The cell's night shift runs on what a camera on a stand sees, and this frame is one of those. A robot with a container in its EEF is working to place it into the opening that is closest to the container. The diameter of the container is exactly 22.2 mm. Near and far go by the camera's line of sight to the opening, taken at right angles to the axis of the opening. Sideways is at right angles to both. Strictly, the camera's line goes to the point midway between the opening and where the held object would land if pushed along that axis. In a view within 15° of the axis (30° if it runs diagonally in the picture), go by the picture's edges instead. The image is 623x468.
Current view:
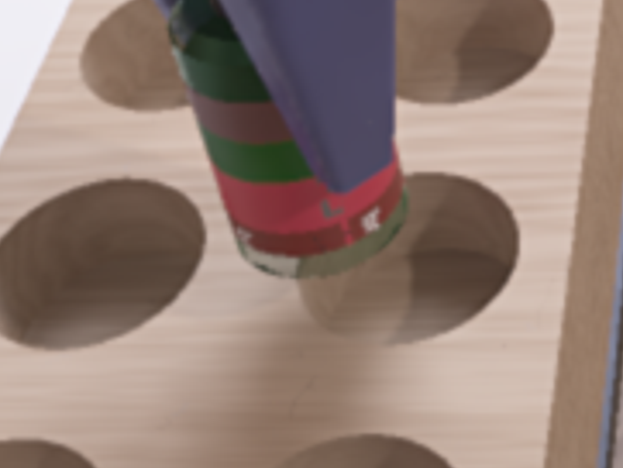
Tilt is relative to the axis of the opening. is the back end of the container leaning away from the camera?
yes
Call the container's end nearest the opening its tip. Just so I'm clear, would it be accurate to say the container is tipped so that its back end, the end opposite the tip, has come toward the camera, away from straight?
No
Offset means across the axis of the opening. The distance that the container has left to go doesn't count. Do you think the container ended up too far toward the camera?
Yes
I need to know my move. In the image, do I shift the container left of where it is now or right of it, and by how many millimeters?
Right of it, 9.3 mm
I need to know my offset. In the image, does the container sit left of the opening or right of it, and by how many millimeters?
Left of it, 9.3 mm
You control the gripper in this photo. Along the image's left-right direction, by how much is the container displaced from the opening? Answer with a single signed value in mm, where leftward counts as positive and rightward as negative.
+9.3 mm
